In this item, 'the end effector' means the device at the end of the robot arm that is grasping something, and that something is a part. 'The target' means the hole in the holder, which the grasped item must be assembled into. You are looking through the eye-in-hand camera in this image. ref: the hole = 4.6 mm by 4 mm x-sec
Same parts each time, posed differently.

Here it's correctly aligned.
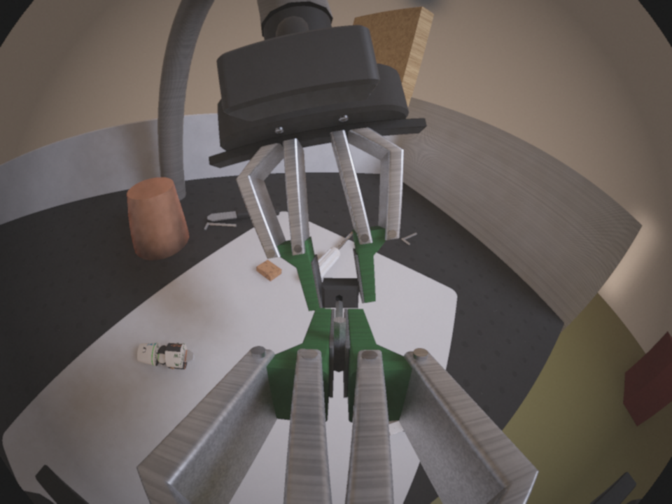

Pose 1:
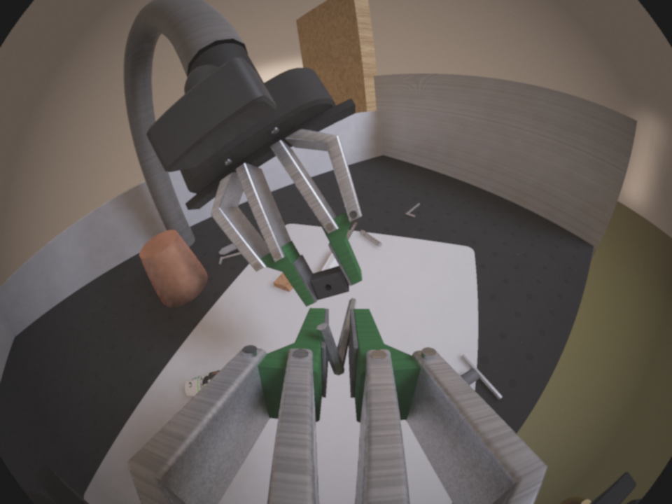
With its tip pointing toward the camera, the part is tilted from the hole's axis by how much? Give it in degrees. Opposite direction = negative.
3.4
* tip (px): (353, 301)
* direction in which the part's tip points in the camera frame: [0.16, -0.28, 0.95]

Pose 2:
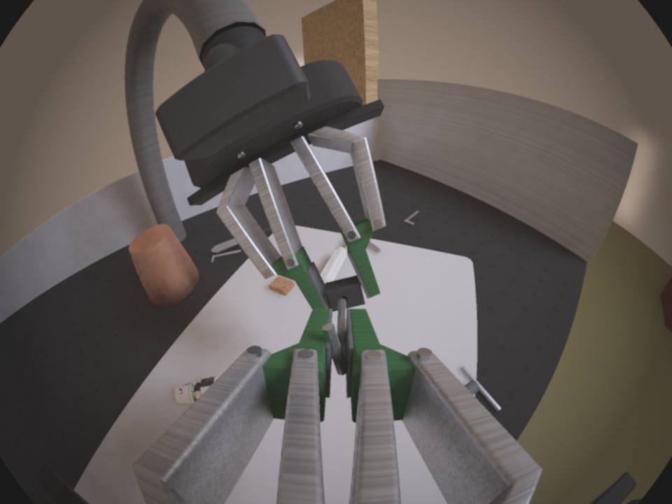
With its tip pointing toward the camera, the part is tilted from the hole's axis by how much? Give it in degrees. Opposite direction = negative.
2.7
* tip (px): (342, 301)
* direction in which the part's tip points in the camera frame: [0.03, -0.27, 0.96]
